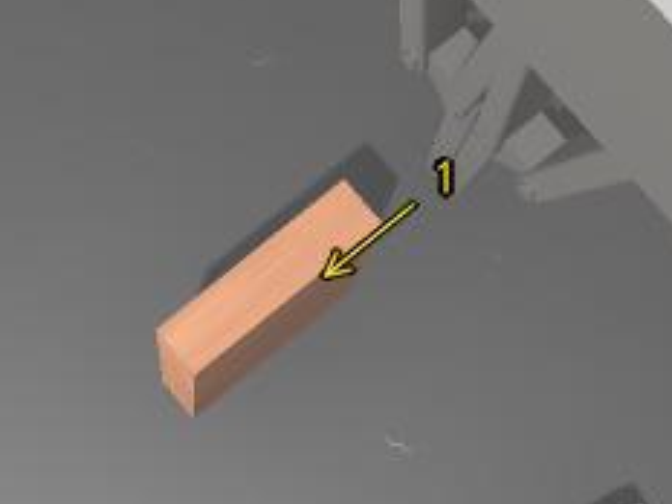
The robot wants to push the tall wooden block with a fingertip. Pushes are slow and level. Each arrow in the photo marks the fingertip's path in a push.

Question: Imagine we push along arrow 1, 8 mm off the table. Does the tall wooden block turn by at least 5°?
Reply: No
